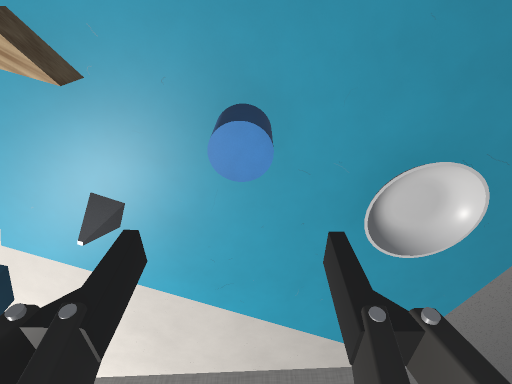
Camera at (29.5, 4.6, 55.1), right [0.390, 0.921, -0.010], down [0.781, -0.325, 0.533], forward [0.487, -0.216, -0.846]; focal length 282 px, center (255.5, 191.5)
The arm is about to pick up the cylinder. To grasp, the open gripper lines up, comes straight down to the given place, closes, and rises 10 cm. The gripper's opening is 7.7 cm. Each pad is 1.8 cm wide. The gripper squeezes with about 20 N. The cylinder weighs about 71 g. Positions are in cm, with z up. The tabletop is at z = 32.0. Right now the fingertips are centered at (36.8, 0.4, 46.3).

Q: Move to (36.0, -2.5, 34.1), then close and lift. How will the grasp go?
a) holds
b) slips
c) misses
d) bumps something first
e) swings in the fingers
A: d

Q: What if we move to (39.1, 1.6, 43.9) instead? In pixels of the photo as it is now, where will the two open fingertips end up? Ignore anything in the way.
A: (203, 239) and (349, 240)

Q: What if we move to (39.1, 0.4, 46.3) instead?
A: (173, 281) and (339, 283)

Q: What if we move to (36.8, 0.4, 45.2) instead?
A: (151, 229) and (320, 230)

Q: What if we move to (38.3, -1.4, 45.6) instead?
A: (134, 269) and (293, 271)
